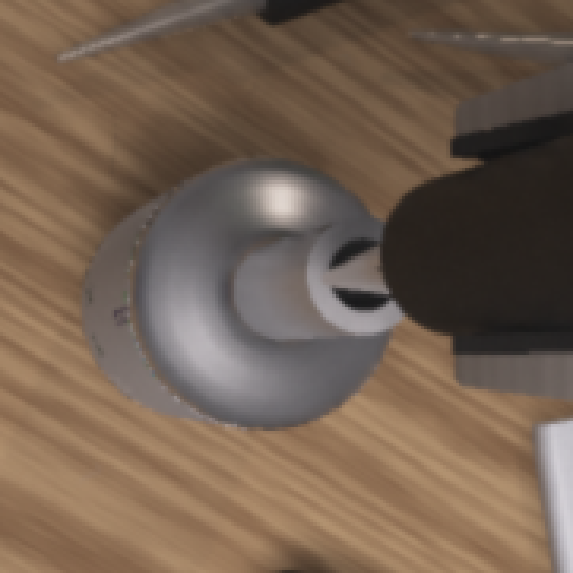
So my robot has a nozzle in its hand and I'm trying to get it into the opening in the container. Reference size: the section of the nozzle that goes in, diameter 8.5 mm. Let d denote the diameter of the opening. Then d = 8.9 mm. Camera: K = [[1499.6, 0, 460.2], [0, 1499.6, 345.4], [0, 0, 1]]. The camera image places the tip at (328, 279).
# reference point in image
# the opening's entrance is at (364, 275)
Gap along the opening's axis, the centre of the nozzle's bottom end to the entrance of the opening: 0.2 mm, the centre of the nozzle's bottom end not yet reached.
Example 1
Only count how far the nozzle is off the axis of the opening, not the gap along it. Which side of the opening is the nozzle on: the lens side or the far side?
the lens side
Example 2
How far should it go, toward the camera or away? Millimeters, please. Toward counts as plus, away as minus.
-4.6 mm
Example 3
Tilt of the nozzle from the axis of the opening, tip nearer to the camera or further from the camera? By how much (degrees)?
1° nearer
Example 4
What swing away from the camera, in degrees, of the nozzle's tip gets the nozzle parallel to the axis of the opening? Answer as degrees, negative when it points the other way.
+1
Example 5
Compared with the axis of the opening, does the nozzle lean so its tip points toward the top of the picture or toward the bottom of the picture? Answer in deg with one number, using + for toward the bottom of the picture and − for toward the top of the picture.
0
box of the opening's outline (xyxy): [328, 238, 399, 312]
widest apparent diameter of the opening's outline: 74 px
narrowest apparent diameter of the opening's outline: 70 px
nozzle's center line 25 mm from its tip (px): (400, 266)
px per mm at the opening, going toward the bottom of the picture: 8.3
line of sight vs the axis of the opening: 18°
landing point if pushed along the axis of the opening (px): (327, 279)
